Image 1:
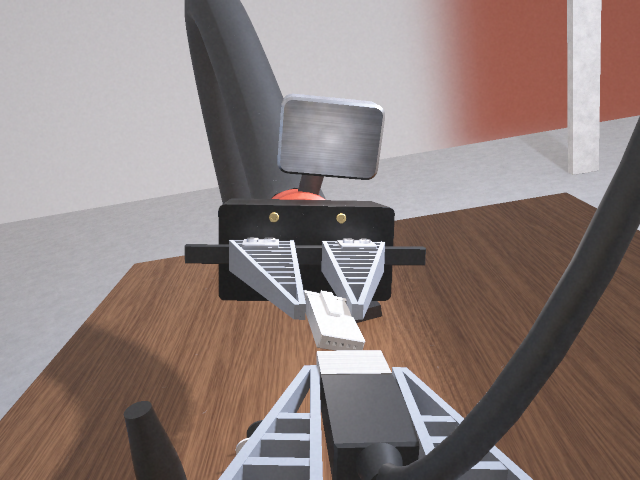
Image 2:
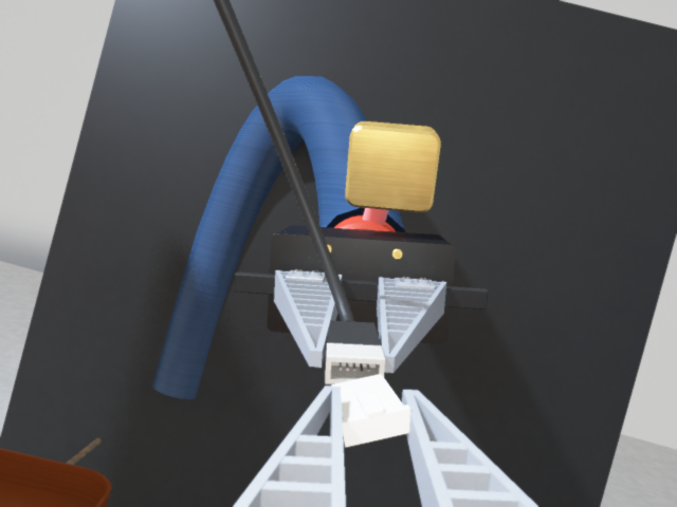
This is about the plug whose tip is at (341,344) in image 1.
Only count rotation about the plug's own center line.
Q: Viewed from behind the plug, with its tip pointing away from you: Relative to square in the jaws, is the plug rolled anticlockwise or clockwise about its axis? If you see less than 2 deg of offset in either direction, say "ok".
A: Anticlockwise
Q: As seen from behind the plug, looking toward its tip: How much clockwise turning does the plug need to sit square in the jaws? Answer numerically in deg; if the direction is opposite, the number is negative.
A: 14
